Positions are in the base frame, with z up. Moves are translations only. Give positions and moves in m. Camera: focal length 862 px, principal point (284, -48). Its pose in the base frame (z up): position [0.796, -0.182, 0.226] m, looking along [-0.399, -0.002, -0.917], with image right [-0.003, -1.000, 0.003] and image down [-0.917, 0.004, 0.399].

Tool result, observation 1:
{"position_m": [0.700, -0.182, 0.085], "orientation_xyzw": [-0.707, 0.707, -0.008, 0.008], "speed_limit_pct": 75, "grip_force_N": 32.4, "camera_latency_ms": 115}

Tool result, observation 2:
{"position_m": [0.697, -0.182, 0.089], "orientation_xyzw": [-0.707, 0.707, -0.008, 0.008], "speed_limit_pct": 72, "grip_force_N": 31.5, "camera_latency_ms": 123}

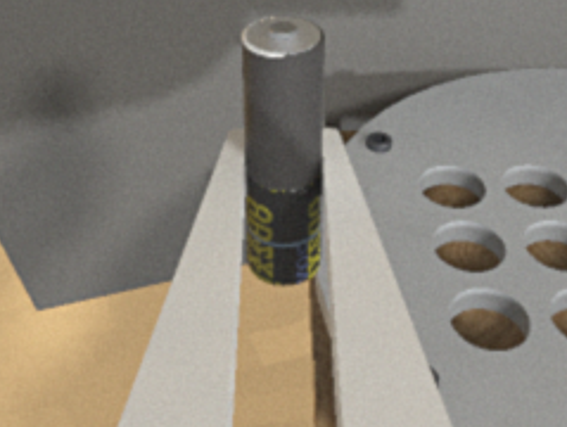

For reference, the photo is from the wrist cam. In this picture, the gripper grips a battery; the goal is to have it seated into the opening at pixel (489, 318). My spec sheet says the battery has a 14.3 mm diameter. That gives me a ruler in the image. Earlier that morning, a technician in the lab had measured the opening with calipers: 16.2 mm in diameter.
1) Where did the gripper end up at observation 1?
[0.700, -0.182, 0.085]
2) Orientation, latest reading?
[-0.707, 0.707, -0.008, 0.008]
